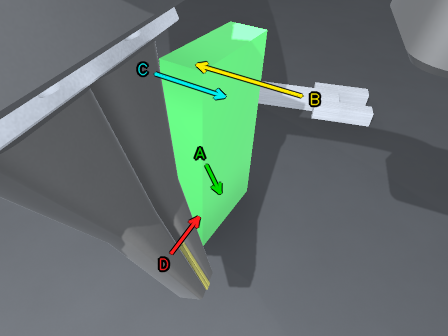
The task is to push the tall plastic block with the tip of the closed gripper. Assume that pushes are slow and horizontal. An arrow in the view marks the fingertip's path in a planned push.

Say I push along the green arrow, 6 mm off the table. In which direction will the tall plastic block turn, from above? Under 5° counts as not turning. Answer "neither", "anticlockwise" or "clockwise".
clockwise
